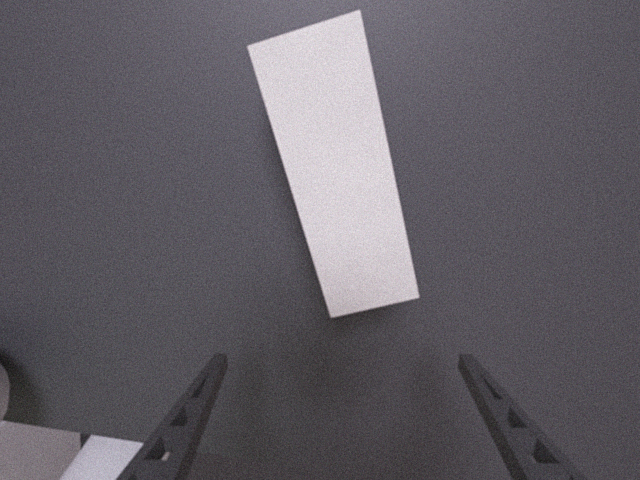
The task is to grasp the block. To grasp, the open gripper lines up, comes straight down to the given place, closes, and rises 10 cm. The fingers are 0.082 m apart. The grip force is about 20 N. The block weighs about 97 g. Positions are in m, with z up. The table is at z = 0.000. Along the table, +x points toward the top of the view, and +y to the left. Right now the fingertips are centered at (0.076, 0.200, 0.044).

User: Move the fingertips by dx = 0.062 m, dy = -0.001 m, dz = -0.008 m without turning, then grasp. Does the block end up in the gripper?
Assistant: Yes

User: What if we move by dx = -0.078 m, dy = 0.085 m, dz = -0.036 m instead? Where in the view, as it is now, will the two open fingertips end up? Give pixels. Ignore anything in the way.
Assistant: (98, 434) and (252, 435)

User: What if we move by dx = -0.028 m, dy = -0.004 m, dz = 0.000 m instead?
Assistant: (244, 420) and (460, 422)
